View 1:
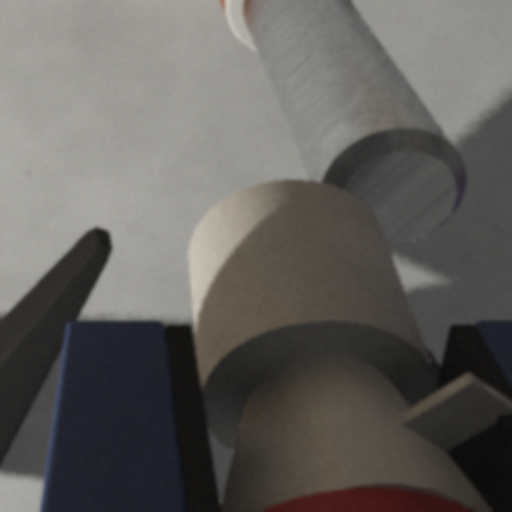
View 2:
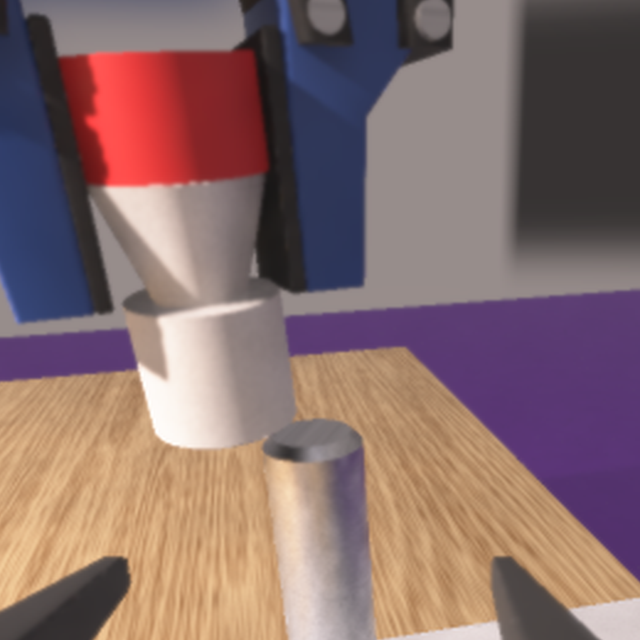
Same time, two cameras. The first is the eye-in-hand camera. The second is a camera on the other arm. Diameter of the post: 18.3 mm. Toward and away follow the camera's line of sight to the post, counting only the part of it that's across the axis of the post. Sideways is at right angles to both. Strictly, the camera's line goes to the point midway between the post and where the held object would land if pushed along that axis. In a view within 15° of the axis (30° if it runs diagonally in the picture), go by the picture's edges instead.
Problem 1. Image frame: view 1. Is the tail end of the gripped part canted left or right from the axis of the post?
Left

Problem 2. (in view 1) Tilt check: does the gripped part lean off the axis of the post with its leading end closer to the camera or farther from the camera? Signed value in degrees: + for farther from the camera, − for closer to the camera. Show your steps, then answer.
If it were straight, the gripped part would be seen about 42° from end-on
It's seen about 45° from end-on
Its tail end leans 45 - 42 = 3° farther from the camera, so its leading end points closer to the camera
=> -3
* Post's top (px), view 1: [397, 199]
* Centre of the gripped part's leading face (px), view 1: [285, 252]
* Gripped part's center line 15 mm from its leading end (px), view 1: [308, 358]
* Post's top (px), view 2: [311, 432]
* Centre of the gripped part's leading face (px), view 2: [227, 418]
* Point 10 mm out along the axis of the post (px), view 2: [306, 378]
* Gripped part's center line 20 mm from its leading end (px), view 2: [202, 295]
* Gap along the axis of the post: 6.3 mm
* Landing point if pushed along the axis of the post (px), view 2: [232, 453]
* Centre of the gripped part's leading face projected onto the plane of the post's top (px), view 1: [274, 219]

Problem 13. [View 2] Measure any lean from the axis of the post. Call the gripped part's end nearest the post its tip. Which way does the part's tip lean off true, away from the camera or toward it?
Away
